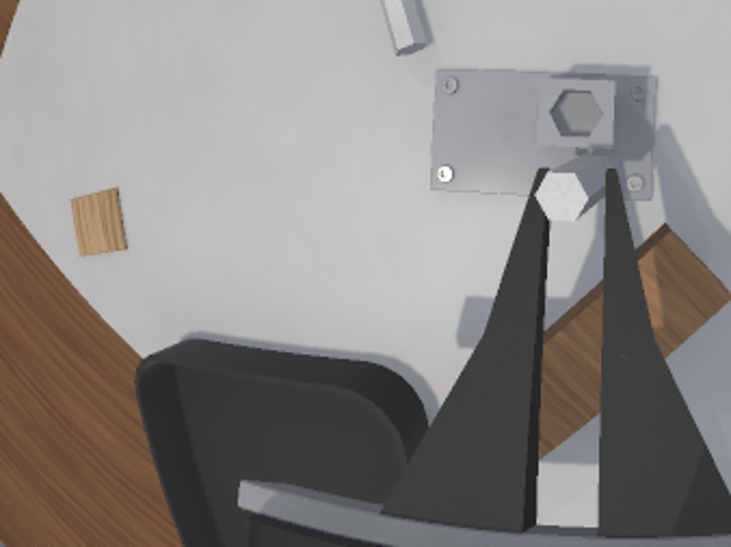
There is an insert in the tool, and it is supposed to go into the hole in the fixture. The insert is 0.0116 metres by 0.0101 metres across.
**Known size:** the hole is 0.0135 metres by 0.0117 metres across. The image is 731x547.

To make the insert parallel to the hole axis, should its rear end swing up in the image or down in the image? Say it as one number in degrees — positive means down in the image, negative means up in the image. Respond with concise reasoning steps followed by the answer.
Tip at (593, 175)
20 mm back along its center line: (570, 191)
If it were straight, that would be at (590, 179)
The difference has a component of 12.2 px down in the image
At about 4.65 px/mm, that's 12.2 / 4.65 = 2.6 mm
Its rear end leans asin(2.6 / 20) = 7° that way, so its tip points up in the image
Final answer: -7
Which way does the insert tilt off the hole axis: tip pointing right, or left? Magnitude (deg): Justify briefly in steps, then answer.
Tip at (593, 175)
20 mm back along its center line: (570, 191)
If it were straight, that would be at (590, 179)
The difference has a component of 20.6 px left
At about 4.65 px/mm, that's 20.6 / 4.65 = 4.4 mm
Its rear end leans asin(4.4 / 20) = 13° that way, so its tip points right
Final answer: right, 13 degrees
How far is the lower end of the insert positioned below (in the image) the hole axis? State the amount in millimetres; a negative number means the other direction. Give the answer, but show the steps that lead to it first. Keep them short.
Tip at (593, 175), hole at (576, 113)
Gap along the axis ≈ 1.5 mm
Pushed straight in, it lands at (594, 175)
Its miss has a component of 61.9 px down in the image
Scale that way ≈ 3.98 px/mm
Offset = 61.9 / 3.98 = 15.6 mm
Final answer: 15.6
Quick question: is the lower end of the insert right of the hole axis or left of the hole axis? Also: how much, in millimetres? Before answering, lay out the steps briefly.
Tip at (593, 175), hole at (576, 113)
Gap along the axis ≈ 1.5 mm
Pushed straight in, it lands at (594, 175)
Its miss has a component of 18.2 px right
Scale that way ≈ 3.98 px/mm
Offset = 18.2 / 3.98 = 4.6 mm
Final answer: right, 4.6 mm
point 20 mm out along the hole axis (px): (569, 107)
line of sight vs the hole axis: 5 degrees
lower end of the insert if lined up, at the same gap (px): (575, 112)
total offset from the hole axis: 16.2 mm
